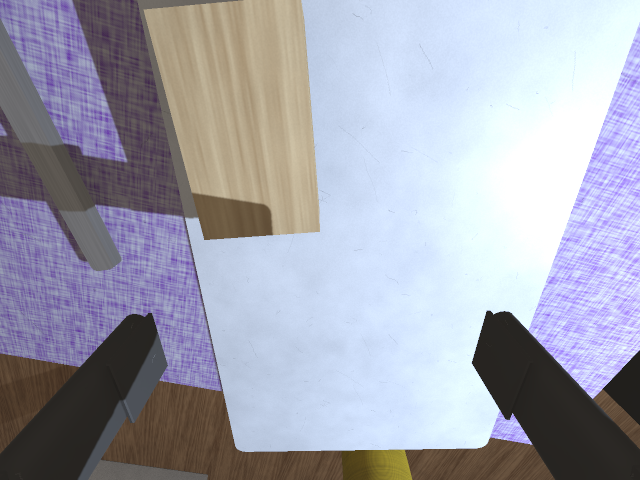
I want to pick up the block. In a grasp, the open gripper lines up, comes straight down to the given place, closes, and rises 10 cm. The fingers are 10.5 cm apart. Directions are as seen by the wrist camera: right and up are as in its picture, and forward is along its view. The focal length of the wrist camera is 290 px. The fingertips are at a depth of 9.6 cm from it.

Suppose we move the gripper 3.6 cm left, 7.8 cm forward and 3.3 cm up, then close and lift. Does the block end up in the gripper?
No

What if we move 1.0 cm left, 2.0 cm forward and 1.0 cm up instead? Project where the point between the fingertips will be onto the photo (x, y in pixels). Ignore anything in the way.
(295, 295)

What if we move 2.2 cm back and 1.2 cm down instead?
(318, 414)

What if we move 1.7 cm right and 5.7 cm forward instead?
(351, 302)

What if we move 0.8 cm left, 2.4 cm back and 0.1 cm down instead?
(286, 377)
